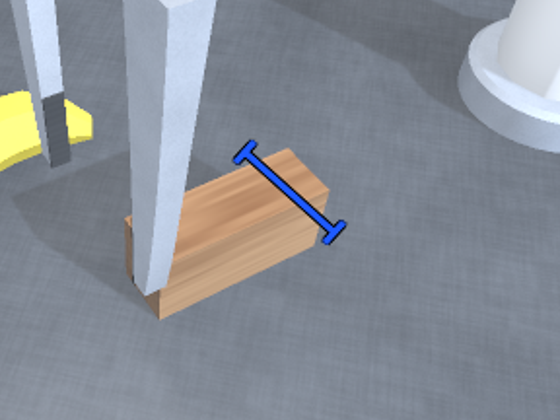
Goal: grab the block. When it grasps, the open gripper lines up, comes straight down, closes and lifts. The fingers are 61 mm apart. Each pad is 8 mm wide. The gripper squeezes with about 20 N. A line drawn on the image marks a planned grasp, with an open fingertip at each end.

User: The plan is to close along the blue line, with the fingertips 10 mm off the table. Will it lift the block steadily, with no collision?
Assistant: No
